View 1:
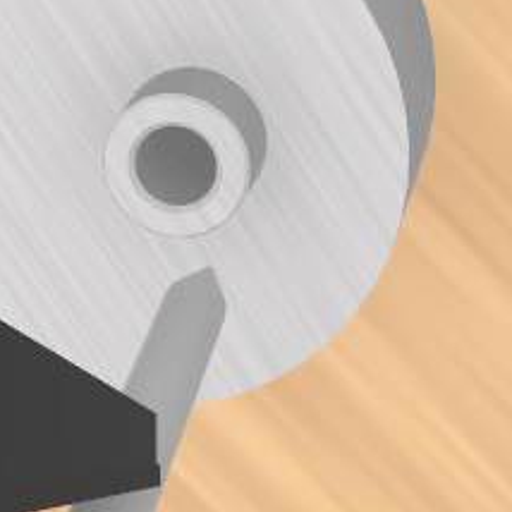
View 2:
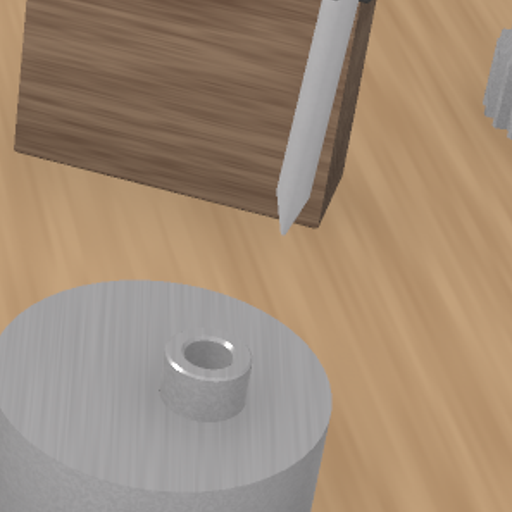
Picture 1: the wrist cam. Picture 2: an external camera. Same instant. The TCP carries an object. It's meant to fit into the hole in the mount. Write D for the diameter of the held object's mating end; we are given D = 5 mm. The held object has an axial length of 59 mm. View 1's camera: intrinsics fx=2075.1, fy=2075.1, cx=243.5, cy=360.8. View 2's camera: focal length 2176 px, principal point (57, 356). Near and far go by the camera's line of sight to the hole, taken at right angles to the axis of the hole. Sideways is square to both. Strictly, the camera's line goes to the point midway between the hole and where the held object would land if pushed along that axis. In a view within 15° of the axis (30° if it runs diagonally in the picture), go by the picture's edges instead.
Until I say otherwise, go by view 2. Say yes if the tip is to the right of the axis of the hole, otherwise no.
yes

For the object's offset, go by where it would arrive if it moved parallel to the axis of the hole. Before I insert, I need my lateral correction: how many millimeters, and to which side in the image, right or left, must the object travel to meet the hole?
8.3 mm, left

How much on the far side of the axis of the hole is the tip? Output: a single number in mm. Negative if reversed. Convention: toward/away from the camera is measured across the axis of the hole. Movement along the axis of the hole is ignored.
-3.1

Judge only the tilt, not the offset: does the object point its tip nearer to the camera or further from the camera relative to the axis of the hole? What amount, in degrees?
1 degree further

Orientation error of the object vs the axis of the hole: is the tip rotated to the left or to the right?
left

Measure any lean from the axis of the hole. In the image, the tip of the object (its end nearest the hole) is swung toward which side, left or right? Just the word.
left
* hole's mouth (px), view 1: (174, 168)
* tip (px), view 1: (208, 271)
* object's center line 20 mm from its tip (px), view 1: (167, 373)
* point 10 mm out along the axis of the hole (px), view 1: (149, 204)
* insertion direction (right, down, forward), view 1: [0.19, -0.41, 0.89]
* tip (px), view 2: (283, 233)
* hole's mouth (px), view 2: (209, 352)
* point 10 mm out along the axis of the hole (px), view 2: (217, 301)
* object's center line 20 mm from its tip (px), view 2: (310, 123)
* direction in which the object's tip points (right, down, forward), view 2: [-0.13, 0.77, 0.62]
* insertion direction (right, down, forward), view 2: [-0.08, 0.79, 0.60]
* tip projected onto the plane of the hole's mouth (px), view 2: (258, 372)
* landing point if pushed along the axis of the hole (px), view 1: (267, 163)

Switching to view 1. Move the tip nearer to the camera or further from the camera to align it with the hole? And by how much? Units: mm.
5.2 mm further

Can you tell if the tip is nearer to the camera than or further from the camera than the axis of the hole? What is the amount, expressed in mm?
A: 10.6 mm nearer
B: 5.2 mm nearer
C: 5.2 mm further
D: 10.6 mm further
B

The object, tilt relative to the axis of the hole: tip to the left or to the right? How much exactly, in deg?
3 degrees left

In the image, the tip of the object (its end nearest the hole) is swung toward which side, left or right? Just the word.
left
